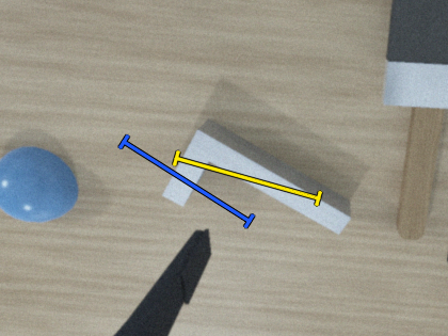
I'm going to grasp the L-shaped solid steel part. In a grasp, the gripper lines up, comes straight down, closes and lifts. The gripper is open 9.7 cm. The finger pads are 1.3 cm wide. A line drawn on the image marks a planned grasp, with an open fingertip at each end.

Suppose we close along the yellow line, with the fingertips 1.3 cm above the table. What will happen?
A finger hits the L-shaped solid steel part on the way in.
